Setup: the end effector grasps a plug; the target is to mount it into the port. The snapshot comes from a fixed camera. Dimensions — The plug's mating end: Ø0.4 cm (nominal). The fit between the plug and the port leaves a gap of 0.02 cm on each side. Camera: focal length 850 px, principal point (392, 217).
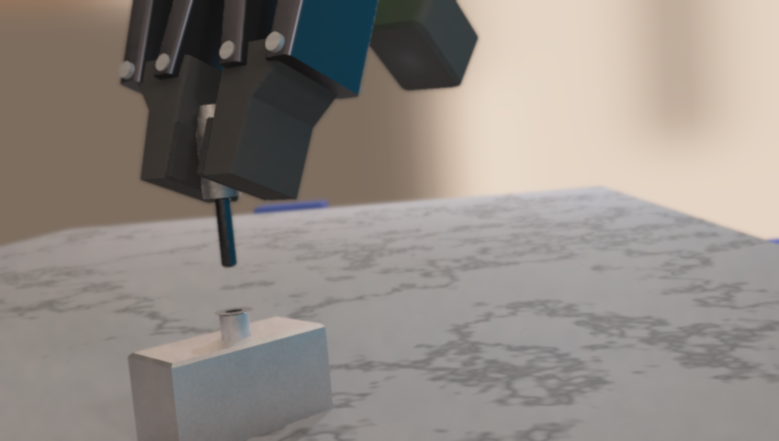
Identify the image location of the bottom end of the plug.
(229, 266)
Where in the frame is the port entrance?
(233, 311)
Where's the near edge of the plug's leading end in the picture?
(229, 267)
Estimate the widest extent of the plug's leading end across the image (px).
11 px
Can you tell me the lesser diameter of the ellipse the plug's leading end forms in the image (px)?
1 px
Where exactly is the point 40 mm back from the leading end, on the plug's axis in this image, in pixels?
(212, 109)
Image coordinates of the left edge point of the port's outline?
(224, 312)
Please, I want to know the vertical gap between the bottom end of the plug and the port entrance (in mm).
11.6 mm
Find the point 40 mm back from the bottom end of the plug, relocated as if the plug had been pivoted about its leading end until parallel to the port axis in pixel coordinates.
(213, 109)
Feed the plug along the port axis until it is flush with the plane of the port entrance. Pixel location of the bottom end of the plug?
(234, 311)
